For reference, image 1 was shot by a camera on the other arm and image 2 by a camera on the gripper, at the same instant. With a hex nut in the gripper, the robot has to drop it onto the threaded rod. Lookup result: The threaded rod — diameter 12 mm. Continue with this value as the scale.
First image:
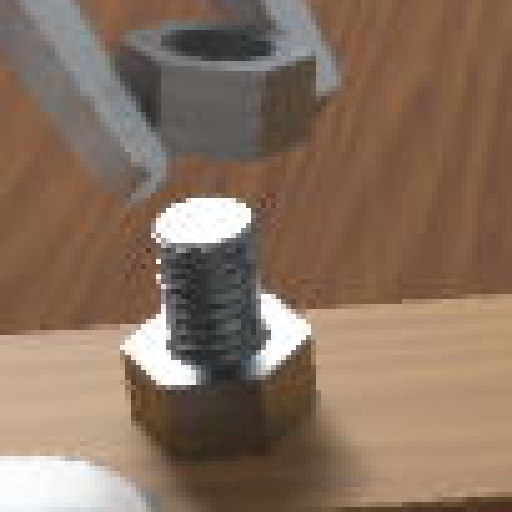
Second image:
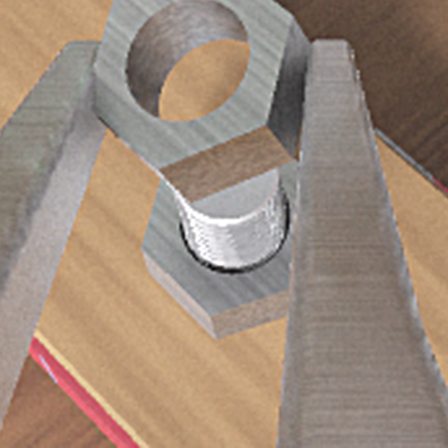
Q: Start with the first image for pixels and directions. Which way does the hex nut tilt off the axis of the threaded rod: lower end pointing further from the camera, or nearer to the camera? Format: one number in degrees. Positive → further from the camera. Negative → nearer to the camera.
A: -8

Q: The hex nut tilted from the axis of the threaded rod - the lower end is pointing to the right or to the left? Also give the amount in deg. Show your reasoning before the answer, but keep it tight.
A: Lower end at [211, 133]
10 mm back along its center line: [217, 46]
If it were straight, that would be at [201, 51]
The difference has a component of 16.5 px to the right
At about 9.05 px/mm, that's 16.5 / 9.05 = 1.8 mm
Its top leans asin(1.8 / 10) = 10° that way, so its lower end points to the left
Final answer: 10° left

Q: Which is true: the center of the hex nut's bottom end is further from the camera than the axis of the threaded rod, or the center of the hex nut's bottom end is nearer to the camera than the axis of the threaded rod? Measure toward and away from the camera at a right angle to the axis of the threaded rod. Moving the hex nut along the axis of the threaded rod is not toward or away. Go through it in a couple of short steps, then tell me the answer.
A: The first image: lower end at [211, 133], threaded rod at [202, 220]
The second image: lower end at [218, 97], threaded rod at [226, 170]
Let g be the gap along the axis, d the offset away from the first image's camera, and s the offset to the right in the first image
s ≈ 2.0 mm
In the first image it looks 9.4 mm out along the axis: 0.89 g + 0.46 d = 9.4
In the second image it looks 7.1 mm out along the axis: 0.35 g - 0.62 d + 0.7 s = 7.1
Solving: g = 11.9 mm, d = -2.5 mm
Final answer: nearer

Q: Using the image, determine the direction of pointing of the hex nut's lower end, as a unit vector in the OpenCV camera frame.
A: [-0.10, 0.98, 0.19]

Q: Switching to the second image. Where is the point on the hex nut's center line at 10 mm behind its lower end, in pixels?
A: [187, 59]

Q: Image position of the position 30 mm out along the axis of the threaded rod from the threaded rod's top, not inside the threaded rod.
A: [204, 55]

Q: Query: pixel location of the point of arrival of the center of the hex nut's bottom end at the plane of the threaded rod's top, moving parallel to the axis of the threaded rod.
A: [225, 140]

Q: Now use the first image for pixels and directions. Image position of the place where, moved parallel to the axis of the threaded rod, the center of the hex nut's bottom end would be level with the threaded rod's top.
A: [221, 228]
